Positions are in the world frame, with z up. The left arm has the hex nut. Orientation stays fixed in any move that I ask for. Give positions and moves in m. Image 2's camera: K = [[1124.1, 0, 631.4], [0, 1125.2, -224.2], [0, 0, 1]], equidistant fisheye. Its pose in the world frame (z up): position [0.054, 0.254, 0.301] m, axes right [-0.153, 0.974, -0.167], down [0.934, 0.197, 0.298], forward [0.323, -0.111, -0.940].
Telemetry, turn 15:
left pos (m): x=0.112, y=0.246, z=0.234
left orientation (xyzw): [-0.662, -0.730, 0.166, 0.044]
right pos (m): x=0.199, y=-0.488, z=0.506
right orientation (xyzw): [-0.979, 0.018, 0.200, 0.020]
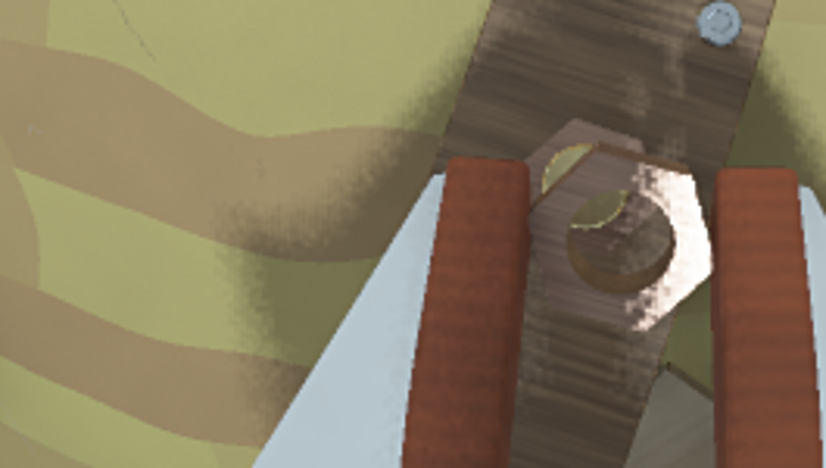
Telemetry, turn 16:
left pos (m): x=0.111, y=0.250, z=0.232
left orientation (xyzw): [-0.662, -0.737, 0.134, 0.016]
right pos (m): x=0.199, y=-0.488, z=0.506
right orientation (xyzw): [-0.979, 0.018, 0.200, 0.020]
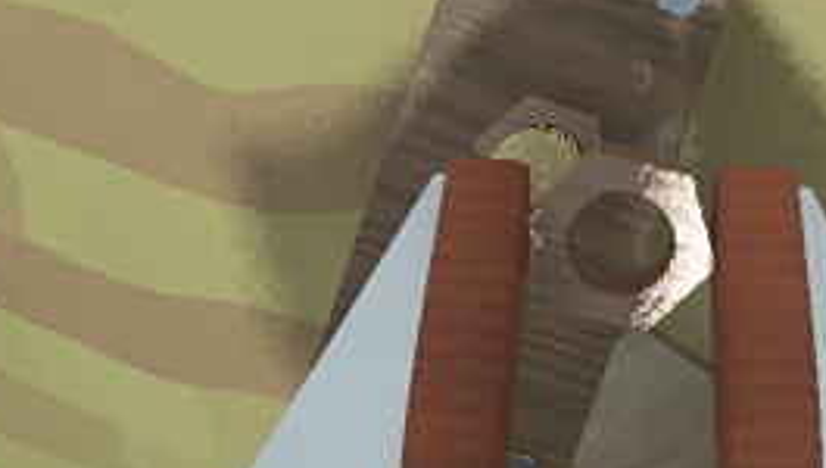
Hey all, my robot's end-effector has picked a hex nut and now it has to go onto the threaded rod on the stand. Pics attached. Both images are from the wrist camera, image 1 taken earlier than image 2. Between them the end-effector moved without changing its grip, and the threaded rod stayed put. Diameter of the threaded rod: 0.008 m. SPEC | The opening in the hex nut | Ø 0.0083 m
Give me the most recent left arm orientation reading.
[-0.662, -0.737, 0.134, 0.016]
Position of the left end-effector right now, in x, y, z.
x=0.111, y=0.250, z=0.232
